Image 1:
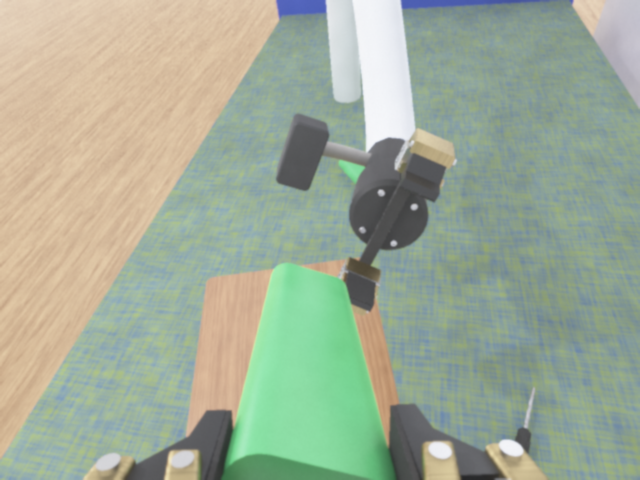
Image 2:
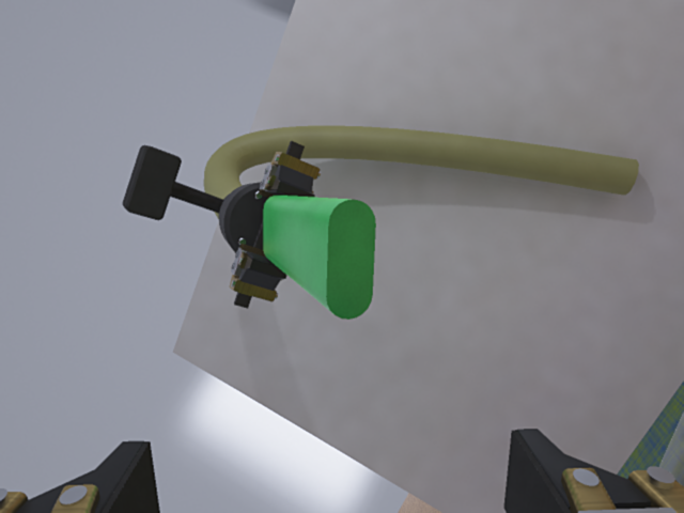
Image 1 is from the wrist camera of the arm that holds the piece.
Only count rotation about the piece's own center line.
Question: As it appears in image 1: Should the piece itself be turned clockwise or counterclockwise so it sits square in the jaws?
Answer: counterclockwise

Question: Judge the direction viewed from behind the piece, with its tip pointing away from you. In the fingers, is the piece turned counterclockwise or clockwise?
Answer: clockwise
